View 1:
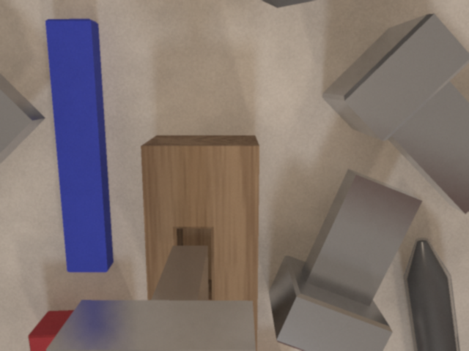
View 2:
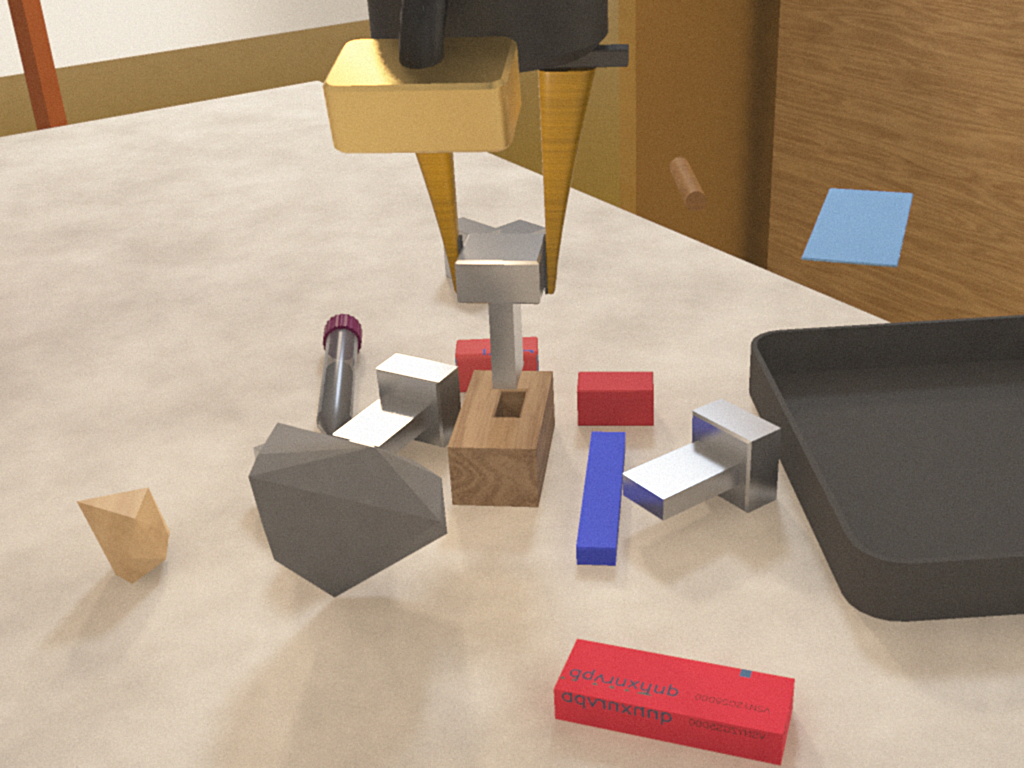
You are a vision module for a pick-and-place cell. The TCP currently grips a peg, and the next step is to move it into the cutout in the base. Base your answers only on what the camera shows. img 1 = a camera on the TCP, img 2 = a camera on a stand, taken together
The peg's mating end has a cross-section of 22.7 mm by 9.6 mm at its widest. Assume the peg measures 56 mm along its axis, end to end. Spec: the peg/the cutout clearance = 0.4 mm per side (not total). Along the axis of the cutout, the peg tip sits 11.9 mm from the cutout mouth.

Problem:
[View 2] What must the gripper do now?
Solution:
It's lined up and straight, so push it straight in.
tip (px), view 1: (191, 283)
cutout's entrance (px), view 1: (194, 266)
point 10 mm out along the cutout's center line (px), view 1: (191, 280)
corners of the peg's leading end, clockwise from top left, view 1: (172, 245), (207, 245), (208, 320), (175, 320)
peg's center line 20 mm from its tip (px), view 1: (182, 321)
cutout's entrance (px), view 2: (510, 402)
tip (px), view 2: (508, 376)
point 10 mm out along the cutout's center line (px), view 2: (509, 380)
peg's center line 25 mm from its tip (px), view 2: (505, 320)
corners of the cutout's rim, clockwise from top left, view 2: (501, 389), (526, 389), (519, 416), (493, 416)
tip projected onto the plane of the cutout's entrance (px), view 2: (509, 402)
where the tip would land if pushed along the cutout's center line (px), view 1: (194, 266)
